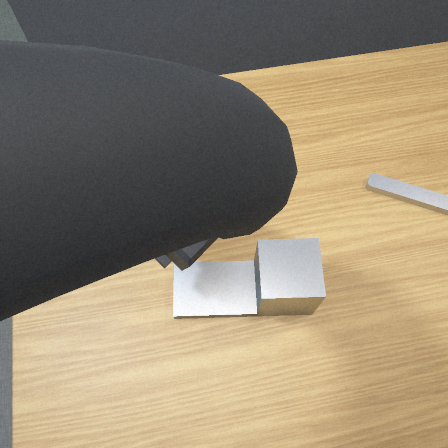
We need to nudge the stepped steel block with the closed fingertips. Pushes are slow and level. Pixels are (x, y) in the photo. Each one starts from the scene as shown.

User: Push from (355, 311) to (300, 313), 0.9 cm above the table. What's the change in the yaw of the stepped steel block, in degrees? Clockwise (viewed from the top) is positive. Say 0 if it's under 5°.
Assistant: 11

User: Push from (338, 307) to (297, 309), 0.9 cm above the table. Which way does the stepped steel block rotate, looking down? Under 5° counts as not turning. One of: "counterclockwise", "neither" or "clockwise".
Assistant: clockwise

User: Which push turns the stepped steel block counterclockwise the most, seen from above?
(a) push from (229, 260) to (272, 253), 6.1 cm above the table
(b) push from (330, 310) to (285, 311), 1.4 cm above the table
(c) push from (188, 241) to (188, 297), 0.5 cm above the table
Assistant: (c)
